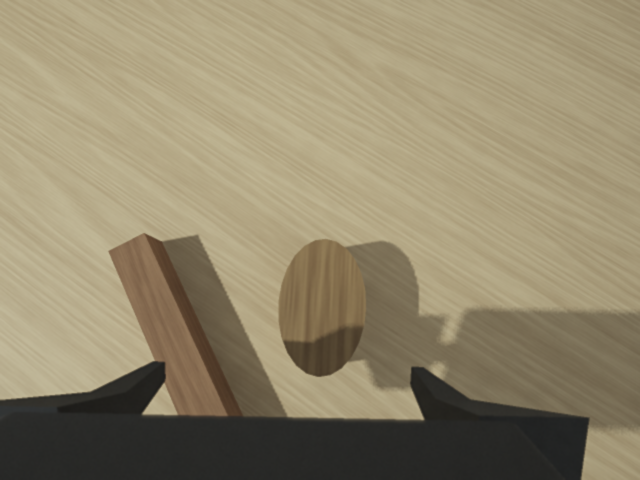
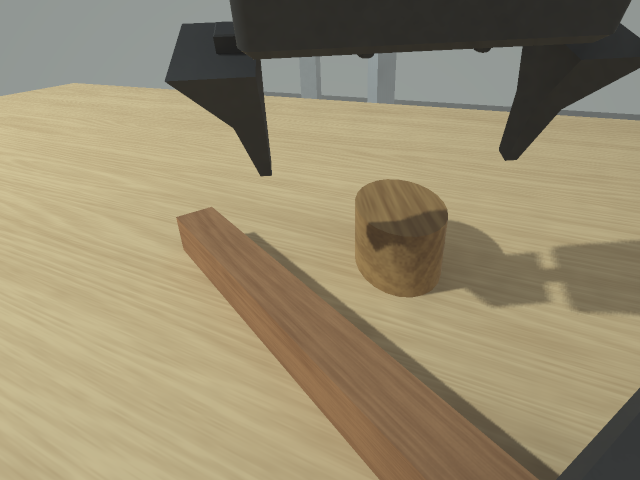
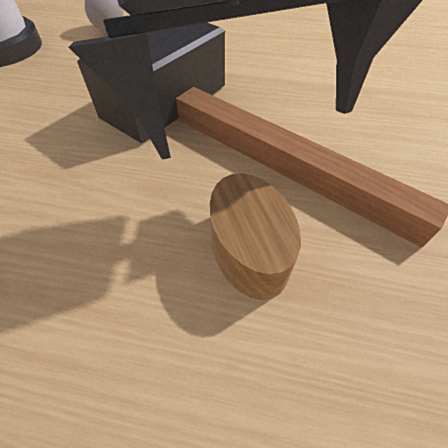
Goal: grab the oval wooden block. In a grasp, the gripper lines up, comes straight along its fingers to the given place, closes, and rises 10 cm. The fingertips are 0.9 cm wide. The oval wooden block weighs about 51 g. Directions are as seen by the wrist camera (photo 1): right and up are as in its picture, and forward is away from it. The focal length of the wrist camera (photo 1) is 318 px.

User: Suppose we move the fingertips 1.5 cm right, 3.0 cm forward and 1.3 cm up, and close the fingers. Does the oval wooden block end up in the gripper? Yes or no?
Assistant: No

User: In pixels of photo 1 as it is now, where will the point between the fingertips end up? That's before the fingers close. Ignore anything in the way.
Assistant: [325, 322]

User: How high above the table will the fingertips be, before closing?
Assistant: 4.0 cm

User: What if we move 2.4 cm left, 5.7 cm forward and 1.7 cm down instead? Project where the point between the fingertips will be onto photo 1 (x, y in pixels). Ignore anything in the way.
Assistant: [256, 360]

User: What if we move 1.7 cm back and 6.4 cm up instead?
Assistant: [283, 208]

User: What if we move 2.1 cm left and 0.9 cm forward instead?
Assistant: [241, 365]
